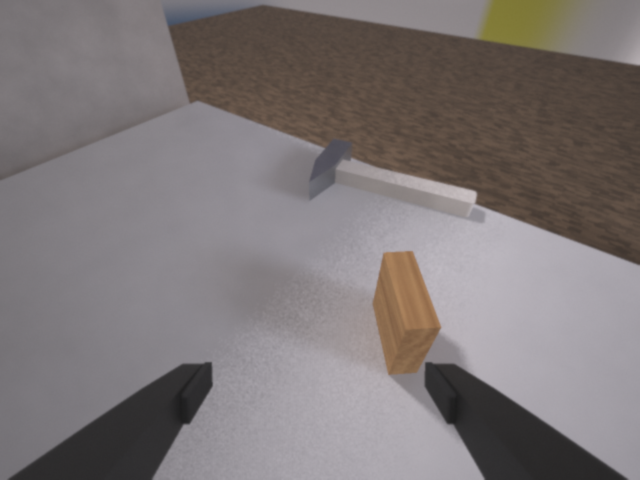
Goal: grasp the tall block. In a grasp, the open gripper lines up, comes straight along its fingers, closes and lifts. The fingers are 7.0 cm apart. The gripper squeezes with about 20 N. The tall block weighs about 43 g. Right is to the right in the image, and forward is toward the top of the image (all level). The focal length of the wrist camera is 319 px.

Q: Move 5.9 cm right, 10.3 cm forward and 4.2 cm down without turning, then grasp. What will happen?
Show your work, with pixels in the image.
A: Open fingertips: [356, 240] and [463, 240]
Their height above the table: 7.2 cm
Way in: clear.
Between the pads: nothing. They close 0.9 cm to the side of it.
Answer: The fingers miss it, and close on air.

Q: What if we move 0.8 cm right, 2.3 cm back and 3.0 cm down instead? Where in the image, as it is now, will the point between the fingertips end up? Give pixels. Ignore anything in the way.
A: [340, 476]

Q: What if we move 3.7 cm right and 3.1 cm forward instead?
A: [412, 296]
